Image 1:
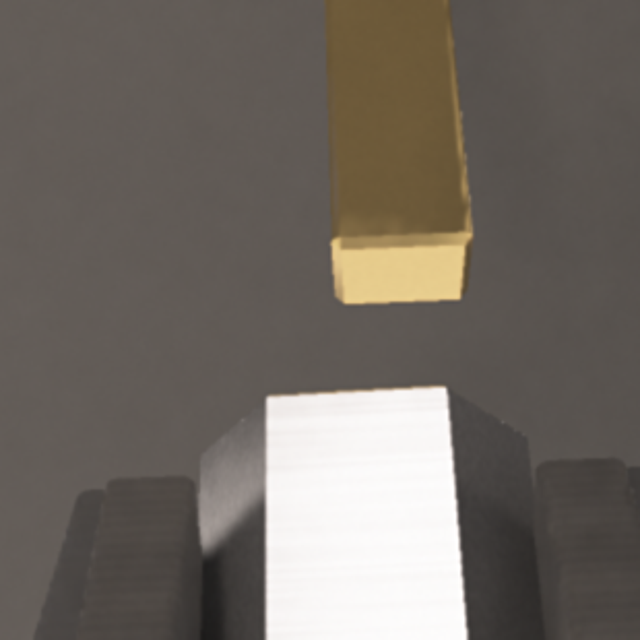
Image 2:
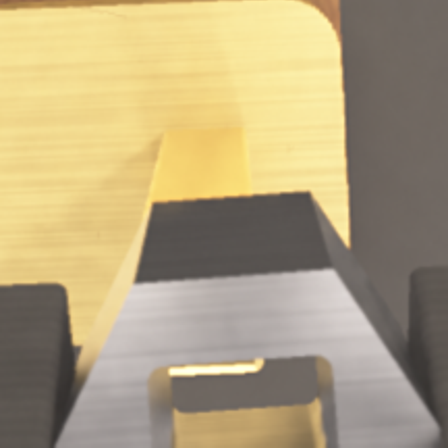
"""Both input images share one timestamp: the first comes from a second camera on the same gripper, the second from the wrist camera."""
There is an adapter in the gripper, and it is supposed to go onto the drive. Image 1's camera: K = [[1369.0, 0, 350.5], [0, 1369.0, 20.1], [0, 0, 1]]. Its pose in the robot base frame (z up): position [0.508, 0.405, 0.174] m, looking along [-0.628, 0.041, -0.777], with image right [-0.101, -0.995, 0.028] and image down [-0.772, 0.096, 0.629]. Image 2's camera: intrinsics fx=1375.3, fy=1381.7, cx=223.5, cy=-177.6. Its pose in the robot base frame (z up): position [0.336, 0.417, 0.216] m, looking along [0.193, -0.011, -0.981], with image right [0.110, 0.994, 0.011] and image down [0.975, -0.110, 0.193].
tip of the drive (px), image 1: (402, 275)
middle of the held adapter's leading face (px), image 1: (363, 442)
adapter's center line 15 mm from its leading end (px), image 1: (371, 626)
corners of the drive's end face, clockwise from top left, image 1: (341, 250), (465, 245), (459, 298), (344, 303)
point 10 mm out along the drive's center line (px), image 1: (409, 379)
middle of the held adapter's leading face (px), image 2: (240, 334)
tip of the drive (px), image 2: (197, 311)
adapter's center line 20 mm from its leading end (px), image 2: (244, 418)
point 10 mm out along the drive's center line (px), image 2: (195, 343)
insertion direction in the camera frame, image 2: [0.00, 0.06, 1.00]
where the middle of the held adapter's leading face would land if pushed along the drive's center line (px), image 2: (239, 288)
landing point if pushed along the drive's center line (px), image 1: (357, 287)

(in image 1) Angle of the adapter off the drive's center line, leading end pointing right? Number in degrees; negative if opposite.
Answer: 0

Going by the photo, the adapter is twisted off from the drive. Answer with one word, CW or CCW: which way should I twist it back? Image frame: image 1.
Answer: CW

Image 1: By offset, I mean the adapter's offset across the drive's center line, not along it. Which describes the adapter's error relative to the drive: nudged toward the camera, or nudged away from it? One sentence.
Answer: It's nudged away from the camera.

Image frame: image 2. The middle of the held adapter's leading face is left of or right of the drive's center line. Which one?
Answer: right

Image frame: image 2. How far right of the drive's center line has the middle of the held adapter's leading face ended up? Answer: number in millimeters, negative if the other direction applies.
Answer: +4
